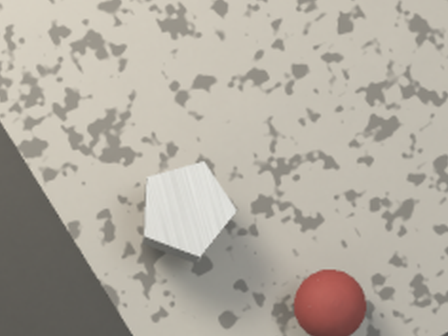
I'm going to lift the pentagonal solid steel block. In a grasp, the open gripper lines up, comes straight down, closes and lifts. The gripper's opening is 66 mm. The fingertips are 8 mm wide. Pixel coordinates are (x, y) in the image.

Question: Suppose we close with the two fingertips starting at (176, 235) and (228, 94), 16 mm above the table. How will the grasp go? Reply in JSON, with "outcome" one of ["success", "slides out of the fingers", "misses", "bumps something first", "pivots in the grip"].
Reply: {"outcome": "bumps something first"}
